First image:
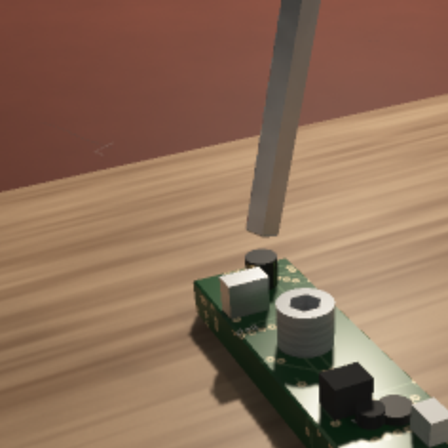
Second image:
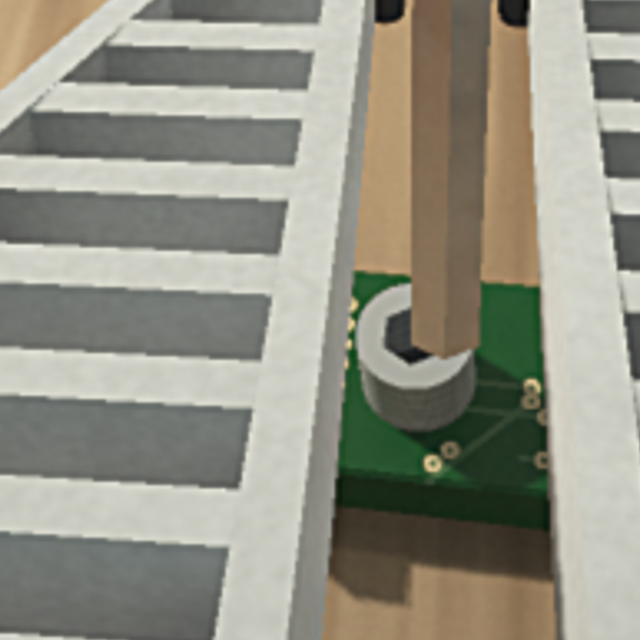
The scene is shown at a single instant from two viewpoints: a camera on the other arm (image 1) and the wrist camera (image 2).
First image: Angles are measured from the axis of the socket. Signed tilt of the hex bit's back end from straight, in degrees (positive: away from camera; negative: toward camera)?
+4°

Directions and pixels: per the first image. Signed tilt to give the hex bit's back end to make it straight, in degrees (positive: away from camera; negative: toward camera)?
-4°

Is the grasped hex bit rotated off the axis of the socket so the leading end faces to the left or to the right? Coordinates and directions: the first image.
Left

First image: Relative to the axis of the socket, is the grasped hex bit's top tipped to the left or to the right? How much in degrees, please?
Right, 12 degrees

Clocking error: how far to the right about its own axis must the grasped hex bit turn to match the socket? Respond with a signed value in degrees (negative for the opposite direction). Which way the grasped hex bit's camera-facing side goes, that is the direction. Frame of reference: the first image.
-5

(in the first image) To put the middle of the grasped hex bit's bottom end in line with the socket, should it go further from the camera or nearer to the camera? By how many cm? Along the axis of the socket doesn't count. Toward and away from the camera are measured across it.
Further, 1.0 cm

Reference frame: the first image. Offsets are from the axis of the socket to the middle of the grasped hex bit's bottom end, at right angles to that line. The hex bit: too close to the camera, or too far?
Too close
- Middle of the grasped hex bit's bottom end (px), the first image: (261, 230)
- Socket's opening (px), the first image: (305, 302)
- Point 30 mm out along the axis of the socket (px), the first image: (302, 158)
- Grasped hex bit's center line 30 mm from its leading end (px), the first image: (291, 55)
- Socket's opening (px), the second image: (414, 334)
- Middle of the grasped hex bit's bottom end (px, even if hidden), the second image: (444, 333)
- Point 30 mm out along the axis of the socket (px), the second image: (396, 168)
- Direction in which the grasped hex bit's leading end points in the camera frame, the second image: [0.04, 0.85, 0.53]
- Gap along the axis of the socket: 2.1 cm
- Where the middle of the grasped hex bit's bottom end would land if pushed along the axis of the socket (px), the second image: (452, 438)
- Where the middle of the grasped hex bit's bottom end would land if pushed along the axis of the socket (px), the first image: (267, 327)

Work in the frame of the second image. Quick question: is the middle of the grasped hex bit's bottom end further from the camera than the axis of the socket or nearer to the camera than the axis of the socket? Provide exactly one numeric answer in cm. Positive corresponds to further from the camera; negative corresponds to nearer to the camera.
-1.2

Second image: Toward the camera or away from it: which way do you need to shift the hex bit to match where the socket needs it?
Away
